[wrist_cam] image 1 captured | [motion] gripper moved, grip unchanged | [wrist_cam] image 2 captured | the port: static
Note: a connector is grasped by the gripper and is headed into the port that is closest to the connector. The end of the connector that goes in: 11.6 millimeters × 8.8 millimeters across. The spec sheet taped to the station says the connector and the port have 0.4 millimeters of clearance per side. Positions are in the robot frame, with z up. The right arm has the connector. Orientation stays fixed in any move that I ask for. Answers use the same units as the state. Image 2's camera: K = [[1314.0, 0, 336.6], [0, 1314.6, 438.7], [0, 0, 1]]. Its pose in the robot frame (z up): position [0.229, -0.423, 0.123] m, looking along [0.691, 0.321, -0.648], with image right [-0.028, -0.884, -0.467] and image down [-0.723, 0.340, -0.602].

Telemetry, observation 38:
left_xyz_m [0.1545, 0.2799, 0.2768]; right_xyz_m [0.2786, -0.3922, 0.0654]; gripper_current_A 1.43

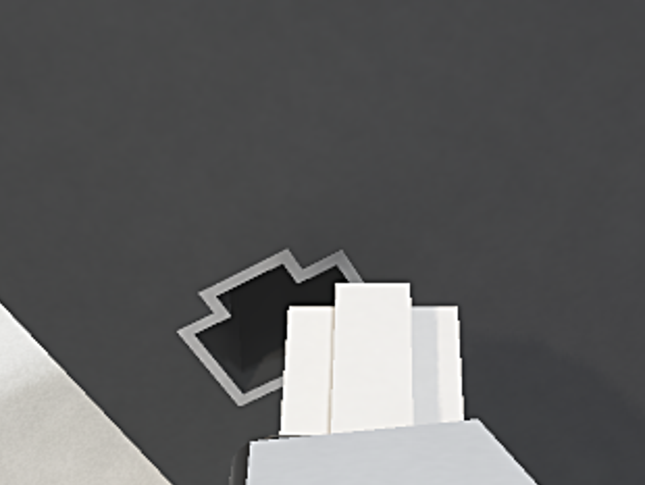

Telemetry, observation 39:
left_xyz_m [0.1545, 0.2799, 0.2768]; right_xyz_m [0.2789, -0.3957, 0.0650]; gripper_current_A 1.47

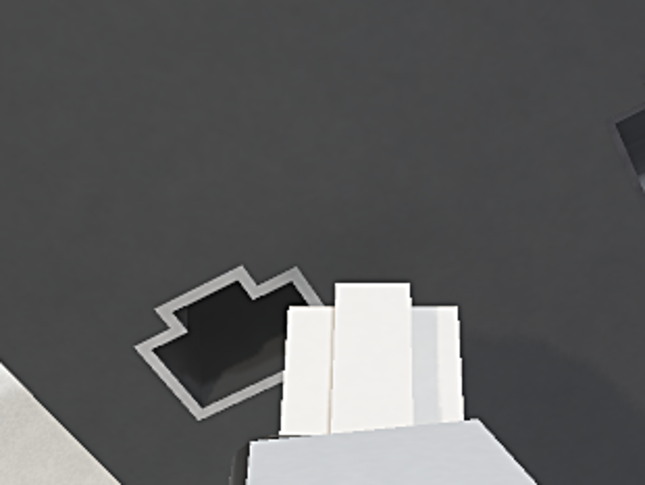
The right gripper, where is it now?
[0.2789, -0.3957, 0.0650]
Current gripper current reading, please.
1.47 A
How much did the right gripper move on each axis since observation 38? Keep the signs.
[0.0003, -0.0035, -0.0004]
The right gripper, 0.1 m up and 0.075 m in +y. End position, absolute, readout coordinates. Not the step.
[0.2789, -0.3207, 0.1650]
